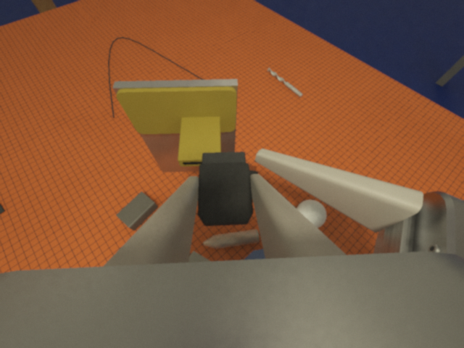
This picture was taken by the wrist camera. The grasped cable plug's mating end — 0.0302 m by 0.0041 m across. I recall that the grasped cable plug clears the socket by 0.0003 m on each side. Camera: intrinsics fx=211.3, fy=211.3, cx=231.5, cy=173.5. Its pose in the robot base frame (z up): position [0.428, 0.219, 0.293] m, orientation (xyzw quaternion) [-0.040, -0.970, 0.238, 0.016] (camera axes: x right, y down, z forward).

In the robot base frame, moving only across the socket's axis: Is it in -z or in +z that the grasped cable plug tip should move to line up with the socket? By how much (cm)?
3.66 cm -z
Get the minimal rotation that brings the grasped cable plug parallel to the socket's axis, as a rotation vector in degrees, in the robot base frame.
[0, 0, 0]
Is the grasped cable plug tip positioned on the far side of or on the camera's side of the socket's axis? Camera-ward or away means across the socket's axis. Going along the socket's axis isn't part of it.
Camera's side
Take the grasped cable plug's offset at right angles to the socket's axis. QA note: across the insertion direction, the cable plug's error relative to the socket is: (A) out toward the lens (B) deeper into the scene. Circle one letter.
A
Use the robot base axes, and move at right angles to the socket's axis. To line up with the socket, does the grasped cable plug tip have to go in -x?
No
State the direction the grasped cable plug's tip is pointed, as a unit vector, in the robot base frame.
[-0.04, -1.00, 0.01]
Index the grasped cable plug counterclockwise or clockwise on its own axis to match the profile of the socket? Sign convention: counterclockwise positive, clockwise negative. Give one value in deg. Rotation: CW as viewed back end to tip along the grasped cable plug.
0
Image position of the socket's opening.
(200, 162)
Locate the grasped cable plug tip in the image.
(223, 153)
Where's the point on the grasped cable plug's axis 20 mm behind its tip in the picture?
(224, 179)
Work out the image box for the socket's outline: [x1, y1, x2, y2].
[182, 161, 217, 164]
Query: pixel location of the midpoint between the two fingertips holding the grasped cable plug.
(224, 181)
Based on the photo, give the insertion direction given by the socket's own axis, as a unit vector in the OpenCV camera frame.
[-0.04, -0.89, 0.46]
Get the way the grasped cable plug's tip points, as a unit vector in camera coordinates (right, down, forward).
[-0.04, -0.89, 0.46]
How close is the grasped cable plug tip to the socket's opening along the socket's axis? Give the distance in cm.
1.48 cm
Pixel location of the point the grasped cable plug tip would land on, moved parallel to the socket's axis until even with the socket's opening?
(223, 136)
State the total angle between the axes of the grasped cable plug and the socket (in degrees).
0
